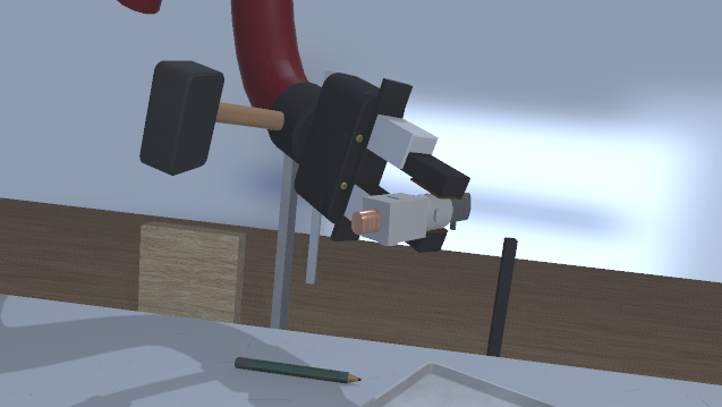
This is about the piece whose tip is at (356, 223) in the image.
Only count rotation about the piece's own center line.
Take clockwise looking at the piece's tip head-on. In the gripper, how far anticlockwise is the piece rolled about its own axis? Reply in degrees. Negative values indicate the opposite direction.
+17

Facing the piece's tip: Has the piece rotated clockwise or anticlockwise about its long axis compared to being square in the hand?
anticlockwise
